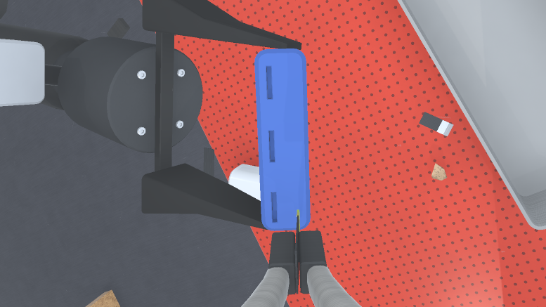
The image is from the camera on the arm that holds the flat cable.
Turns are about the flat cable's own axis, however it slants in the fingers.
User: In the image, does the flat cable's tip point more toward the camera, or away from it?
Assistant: Away

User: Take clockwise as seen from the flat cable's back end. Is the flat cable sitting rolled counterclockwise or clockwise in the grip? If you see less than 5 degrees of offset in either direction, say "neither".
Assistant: neither
